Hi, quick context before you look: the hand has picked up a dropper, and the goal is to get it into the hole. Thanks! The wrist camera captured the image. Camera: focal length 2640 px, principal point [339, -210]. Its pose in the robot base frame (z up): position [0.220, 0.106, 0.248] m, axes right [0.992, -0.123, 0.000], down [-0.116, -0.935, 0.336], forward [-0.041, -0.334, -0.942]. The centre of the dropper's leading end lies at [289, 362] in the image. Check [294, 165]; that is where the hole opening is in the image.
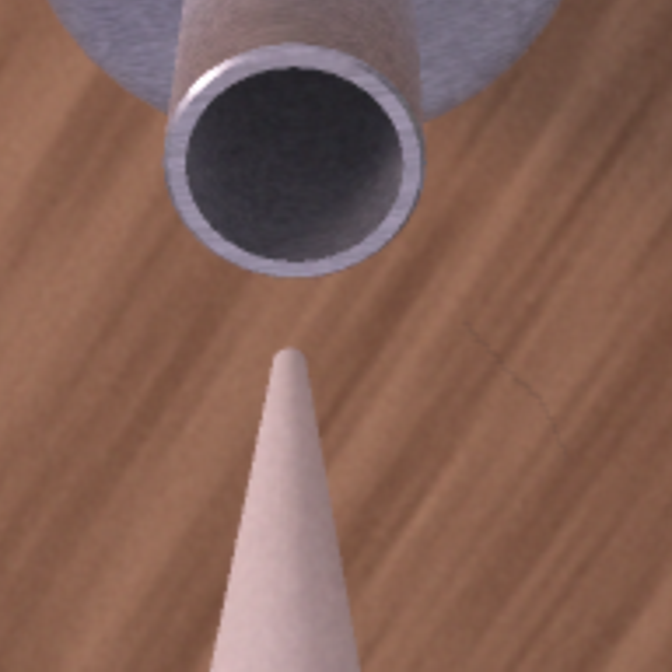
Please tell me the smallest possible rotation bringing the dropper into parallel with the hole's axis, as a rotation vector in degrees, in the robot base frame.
[0, -1, 0]
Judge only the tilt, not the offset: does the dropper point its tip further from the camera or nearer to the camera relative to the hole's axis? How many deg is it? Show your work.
Tip at [289, 362]
20 mm back along its center line: [287, 547]
If it were straight, that would be at [283, 547]
The difference has a component of 0.0 px nearer to the camera
At about 14.47 px/mm, that's 0.0 / 14.47 = 0.0 mm
Its tail end leans asin(0.0 / 20) = 0° that way
=> 0 deg
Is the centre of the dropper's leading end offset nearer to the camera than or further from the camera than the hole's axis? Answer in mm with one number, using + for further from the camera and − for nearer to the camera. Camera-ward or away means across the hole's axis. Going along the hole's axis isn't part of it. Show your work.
Tip at [289, 362], hole at [294, 165]
Gap along the axis ≈ 17.3 mm
Pushed straight in, it lands at [293, 232]
Its miss has a component of 66.2 px further from the camera
Scale that way ≈ 12.46 px/mm
Offset = 66.2 / 12.46 = 5.3 mm
=> 5.3
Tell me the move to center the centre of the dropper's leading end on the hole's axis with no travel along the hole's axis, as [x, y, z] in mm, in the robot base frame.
[0.7, 5.3, 0.0]
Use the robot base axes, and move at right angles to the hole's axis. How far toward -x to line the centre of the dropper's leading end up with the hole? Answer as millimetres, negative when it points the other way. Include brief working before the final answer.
Move to the right ≈ -0.1 mm, along [0.99, -0.16, 0.00]
Move further from the camera ≈ -5.3 mm, along [-0.16, -0.99, 0.00]
x: -0.1 × 0.99 + -5.3 × -0.16 = 0.7 mm
=> -0.7
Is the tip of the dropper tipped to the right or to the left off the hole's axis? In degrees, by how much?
Left, 1 deg
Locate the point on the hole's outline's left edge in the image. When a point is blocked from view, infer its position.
[185, 162]
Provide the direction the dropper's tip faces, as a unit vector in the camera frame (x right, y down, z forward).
[-0.01, -0.34, 0.94]
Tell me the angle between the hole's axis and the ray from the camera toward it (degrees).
28 deg
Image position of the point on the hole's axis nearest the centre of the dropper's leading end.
[290, 291]
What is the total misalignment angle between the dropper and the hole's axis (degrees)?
1 deg
